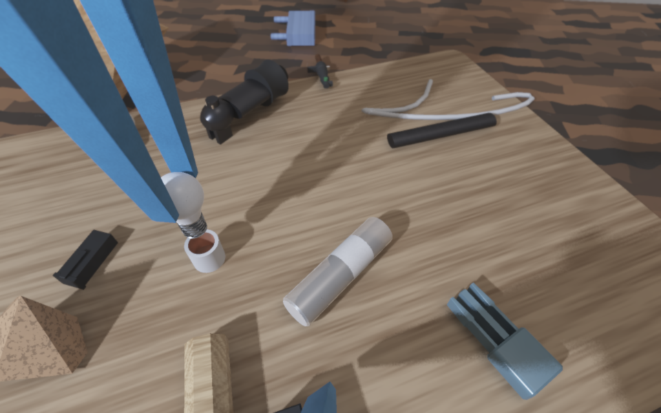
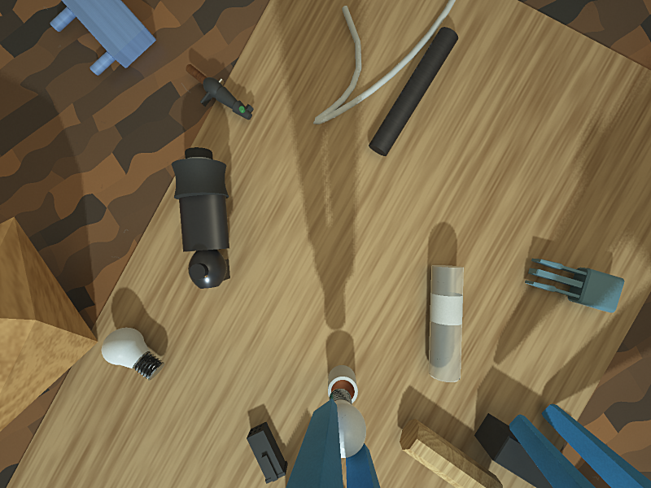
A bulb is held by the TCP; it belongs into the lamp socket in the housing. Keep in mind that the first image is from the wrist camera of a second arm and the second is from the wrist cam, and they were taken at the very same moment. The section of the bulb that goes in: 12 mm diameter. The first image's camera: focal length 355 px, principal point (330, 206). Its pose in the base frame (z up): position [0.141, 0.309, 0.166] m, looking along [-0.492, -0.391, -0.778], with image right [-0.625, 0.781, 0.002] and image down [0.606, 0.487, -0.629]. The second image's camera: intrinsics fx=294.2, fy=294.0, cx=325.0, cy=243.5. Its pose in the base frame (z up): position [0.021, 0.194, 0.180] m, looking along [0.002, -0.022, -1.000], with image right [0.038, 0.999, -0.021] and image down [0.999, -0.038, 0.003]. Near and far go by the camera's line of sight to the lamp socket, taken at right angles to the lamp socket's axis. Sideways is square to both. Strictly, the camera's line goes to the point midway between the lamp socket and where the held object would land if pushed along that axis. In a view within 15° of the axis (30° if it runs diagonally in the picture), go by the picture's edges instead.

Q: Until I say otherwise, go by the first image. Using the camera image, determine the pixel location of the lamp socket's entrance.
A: (201, 242)
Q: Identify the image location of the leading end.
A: (195, 229)
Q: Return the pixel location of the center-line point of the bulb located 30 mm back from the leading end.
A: (174, 188)
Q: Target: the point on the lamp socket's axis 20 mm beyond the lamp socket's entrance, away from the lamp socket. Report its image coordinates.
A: (189, 219)
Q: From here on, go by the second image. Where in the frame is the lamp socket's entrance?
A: (342, 391)
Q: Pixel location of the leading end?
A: (339, 398)
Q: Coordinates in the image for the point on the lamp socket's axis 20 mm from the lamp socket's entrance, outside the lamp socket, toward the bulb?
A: (344, 411)
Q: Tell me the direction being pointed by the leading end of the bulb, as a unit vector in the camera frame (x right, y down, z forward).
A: [0.00, -0.01, 1.00]
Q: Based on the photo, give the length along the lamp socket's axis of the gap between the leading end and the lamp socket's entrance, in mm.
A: 9 mm
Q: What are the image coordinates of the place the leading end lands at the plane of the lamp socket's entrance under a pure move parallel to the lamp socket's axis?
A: (339, 389)
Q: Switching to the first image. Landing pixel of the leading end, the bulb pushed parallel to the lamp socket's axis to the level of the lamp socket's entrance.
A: (200, 239)
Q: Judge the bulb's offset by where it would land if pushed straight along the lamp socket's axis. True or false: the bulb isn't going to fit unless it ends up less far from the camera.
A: True
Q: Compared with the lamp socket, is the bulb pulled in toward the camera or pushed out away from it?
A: Pushed out
